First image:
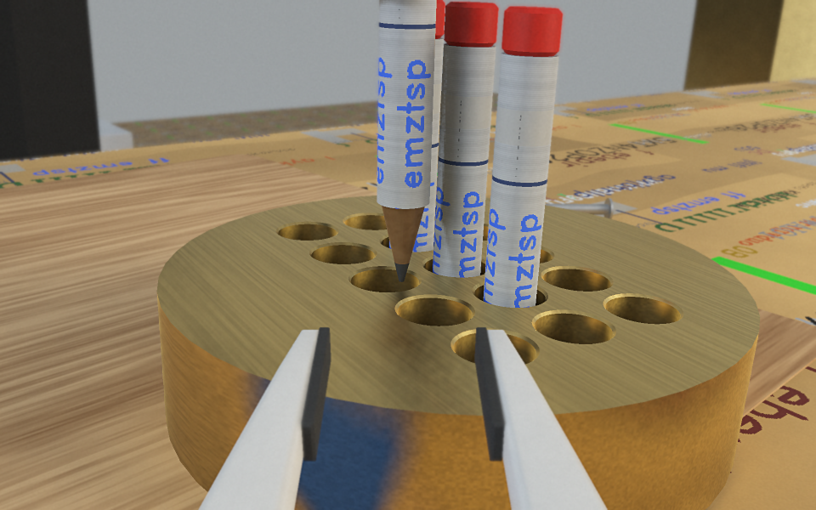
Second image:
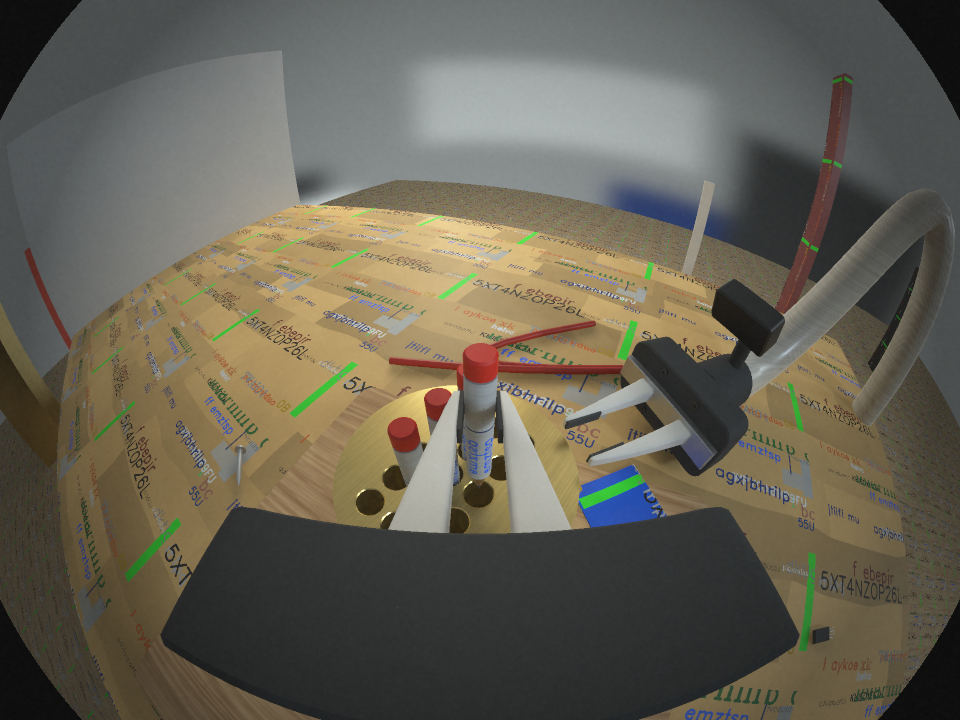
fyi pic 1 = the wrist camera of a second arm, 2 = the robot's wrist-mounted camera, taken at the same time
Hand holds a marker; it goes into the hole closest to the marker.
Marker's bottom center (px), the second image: (478, 486)
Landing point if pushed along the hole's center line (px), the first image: (401, 281)
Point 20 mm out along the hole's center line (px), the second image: (478, 476)
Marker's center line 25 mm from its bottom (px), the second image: (479, 464)
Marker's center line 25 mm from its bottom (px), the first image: (403, 180)

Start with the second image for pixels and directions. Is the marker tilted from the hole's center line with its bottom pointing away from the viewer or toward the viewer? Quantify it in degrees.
1° away
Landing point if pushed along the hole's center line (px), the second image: (478, 487)

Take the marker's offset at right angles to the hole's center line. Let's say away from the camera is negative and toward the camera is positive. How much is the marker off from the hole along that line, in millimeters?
-4.3 mm

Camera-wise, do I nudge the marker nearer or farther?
nearer
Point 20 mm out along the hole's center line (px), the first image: (387, 199)

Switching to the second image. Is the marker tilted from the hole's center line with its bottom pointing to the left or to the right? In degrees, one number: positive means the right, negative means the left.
-1
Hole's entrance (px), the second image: (478, 493)
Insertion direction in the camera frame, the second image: [0.00, 0.76, 0.65]
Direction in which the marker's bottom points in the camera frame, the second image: [-0.01, 0.76, 0.65]
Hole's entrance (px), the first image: (385, 278)
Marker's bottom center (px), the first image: (401, 281)
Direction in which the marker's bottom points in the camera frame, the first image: [-0.02, 0.94, 0.33]
